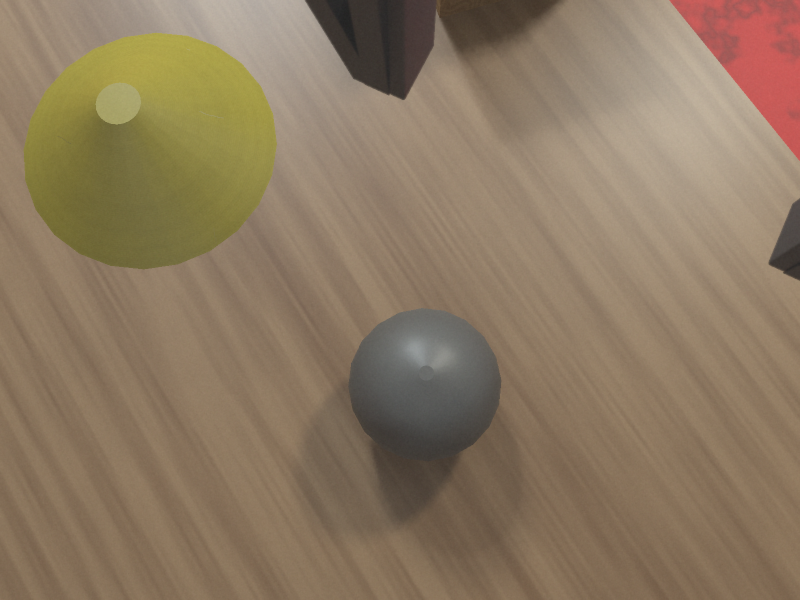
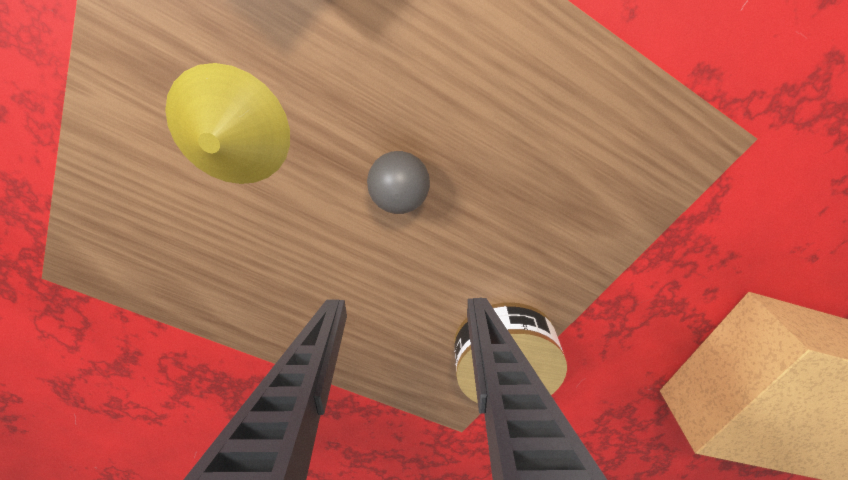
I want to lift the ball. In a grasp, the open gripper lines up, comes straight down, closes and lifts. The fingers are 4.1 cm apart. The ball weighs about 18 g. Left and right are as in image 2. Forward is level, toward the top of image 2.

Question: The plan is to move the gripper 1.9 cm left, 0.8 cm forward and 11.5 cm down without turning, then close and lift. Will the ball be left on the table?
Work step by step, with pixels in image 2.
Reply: Open fingertips: (343, 161) and (416, 159)
Their height above the table: 3.7 cm
Way in: clear.
Between the pads: nothing. They close 1.0 cm to the side of it.
Answer: Yes.

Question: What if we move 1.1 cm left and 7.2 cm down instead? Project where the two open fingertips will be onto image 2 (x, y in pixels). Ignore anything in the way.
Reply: (346, 209) and (431, 208)

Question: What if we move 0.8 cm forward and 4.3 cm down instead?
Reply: (360, 223) and (459, 222)

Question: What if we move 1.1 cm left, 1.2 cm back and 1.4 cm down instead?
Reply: (326, 306) and (433, 305)

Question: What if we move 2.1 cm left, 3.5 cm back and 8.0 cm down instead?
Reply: (336, 260) and (411, 259)
